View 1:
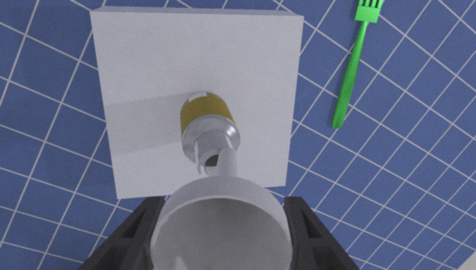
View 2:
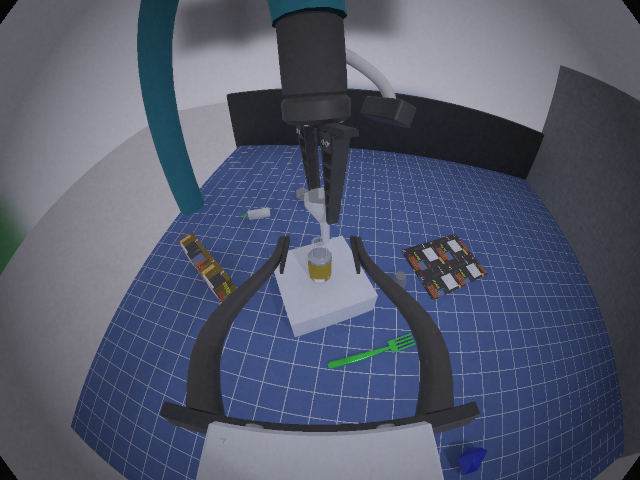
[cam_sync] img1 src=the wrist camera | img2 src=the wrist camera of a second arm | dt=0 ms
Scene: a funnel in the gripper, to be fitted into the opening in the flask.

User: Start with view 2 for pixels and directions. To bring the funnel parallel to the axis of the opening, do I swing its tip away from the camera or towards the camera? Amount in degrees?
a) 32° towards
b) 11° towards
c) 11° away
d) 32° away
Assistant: c
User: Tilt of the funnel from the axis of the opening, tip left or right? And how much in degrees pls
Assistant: Right, 3°
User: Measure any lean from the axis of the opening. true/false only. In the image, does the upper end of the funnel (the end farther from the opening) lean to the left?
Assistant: true
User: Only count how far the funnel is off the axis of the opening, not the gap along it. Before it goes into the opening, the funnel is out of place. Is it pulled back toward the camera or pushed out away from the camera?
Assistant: Pulled back
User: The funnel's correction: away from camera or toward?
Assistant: Away from the camera.
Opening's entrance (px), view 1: [217, 166]
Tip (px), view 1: [228, 156]
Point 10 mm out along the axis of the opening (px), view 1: [220, 178]
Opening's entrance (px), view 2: [319, 242]
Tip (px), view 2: [325, 241]
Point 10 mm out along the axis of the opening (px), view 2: [319, 236]
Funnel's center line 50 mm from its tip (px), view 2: [323, 204]
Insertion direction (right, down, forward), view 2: [0.02, 0.69, 0.72]
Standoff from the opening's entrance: 3 mm
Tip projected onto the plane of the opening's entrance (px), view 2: [325, 243]
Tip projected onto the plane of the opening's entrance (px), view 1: [227, 152]
